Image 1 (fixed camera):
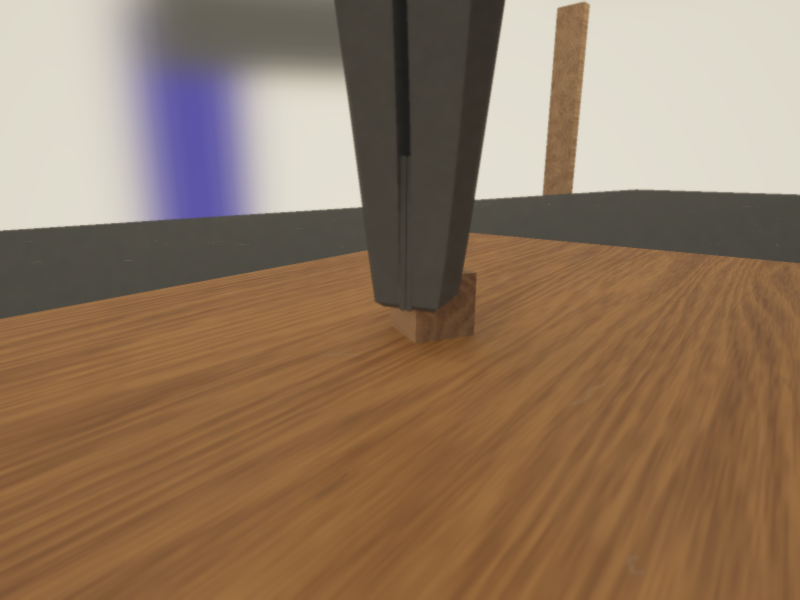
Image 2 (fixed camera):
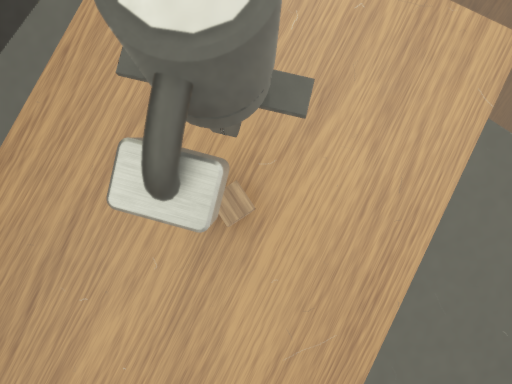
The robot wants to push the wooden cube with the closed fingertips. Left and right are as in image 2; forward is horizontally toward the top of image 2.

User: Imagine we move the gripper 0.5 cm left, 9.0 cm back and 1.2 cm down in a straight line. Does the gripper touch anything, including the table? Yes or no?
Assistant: Yes
